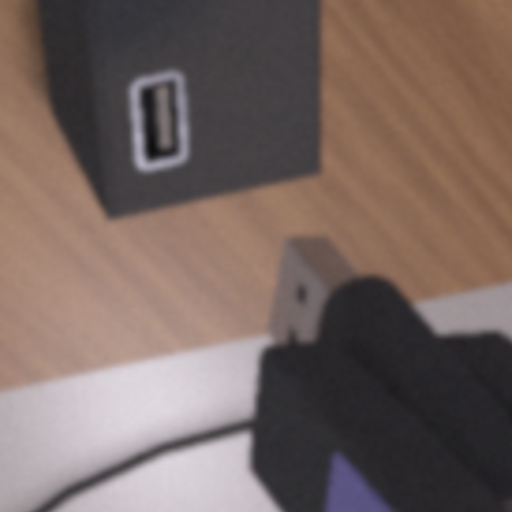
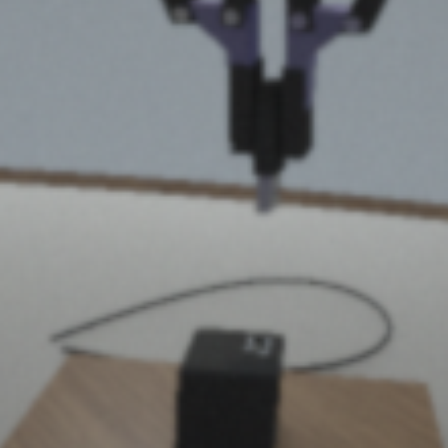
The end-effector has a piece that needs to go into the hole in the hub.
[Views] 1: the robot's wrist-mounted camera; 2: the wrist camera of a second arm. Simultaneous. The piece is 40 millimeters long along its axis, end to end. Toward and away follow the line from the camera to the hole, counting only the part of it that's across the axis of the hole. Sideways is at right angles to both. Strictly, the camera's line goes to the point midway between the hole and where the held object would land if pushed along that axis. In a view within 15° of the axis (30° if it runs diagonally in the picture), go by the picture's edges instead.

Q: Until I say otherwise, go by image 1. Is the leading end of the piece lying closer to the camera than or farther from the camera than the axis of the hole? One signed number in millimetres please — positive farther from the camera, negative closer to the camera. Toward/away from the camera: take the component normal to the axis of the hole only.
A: -6
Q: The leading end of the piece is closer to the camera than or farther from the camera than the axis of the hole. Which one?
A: Closer
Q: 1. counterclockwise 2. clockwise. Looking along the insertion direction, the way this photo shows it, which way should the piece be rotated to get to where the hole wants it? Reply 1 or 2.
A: 1
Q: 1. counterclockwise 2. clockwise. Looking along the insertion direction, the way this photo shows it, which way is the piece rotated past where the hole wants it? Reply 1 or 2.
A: 2
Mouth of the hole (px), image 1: (159, 121)
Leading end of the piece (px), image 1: (296, 283)
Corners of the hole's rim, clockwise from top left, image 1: (137, 85), (176, 77), (181, 156), (143, 165)
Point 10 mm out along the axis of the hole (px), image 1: (185, 160)
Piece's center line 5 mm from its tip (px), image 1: (316, 311)
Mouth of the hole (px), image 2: (259, 344)
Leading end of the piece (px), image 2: (267, 209)
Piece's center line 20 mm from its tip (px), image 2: (270, 145)
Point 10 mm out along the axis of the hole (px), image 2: (260, 314)
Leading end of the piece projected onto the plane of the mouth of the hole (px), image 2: (258, 350)
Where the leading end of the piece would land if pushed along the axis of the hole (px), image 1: (155, 81)
